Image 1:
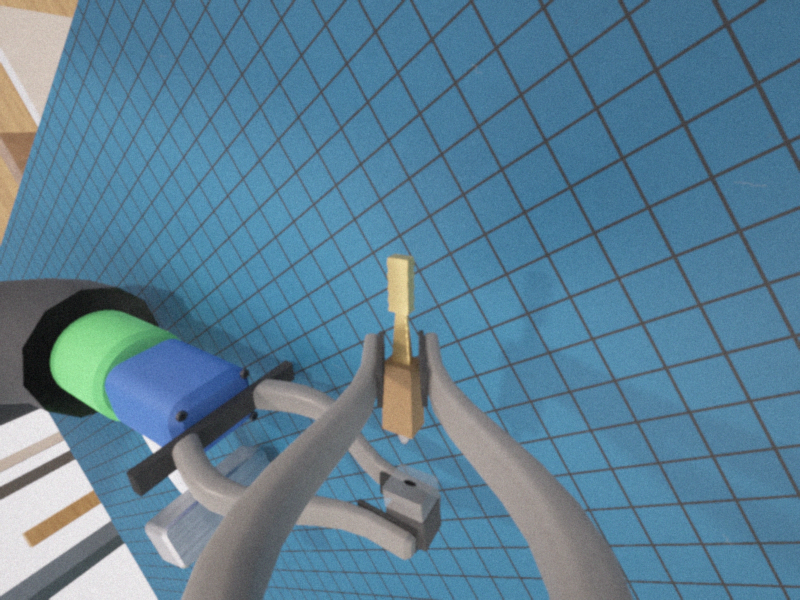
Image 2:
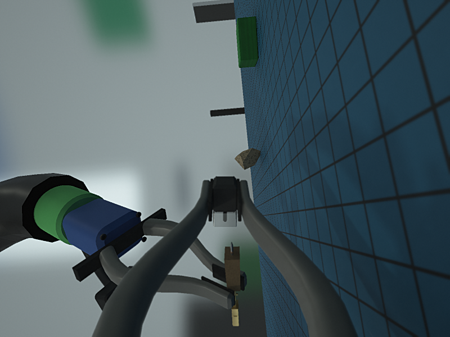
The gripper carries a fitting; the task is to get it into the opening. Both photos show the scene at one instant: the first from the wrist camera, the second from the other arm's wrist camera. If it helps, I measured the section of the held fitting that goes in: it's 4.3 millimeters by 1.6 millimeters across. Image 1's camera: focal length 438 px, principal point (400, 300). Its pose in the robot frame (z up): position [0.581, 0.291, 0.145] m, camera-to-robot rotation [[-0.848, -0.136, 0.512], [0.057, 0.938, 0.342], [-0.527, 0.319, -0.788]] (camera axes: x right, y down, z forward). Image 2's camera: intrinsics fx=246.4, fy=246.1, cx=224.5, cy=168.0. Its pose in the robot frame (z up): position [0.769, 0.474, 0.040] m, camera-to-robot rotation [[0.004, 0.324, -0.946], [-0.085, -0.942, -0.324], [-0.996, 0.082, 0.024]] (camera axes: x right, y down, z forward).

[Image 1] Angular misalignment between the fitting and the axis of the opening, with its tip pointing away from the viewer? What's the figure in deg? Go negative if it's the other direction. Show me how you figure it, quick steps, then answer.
If it were straight, the fitting would be seen about 48° from end-on
It's seen about 48° from end-on
Its rear end leans 48 - 48 = 0°
=> 0
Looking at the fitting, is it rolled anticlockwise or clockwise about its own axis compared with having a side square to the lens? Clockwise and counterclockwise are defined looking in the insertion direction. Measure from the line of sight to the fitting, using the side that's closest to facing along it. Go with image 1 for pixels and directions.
Clockwise
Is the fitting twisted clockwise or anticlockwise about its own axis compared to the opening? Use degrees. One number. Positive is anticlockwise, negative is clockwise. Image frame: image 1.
2
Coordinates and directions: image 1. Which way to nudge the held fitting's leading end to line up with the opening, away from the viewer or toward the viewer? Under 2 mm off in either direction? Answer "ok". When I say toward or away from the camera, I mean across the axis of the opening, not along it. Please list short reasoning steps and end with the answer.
Image 1: tip at (403, 442), opening at (410, 483)
Image 2: tip at (231, 243), opening at (224, 219)
Let g be the gap along the axis, d the offset away from image 1's camera, and s the offset to the right in image 1
s ≈ -0.4 mm
In image 1 it looks 12.8 mm out along the axis: 0.69 g + 0.73 d = 12.8
In image 2 it looks 3.8 mm across the axis (right is positive): 0.81 d + 0.59 s = 3.8
Solving: g = 13.3 mm, d = 5.0 mm
=> Toward
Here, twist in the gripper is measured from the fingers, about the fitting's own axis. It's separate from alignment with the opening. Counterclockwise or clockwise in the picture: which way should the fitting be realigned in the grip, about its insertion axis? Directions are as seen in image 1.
counterclockwise
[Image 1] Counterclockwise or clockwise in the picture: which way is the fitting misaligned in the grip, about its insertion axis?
clockwise
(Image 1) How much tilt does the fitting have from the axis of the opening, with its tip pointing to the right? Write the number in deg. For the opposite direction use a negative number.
-5
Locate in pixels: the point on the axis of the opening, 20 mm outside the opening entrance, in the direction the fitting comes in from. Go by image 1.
(404, 437)
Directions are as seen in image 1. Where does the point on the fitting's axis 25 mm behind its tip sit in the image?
(402, 380)
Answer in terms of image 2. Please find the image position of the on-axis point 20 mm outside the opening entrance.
(224, 249)
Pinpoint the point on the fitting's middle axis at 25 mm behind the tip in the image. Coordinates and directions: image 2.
(233, 275)
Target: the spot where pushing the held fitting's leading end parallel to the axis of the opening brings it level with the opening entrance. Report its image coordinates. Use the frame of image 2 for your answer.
(231, 222)
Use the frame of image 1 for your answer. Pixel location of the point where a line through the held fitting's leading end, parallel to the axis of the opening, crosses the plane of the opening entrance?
(407, 472)
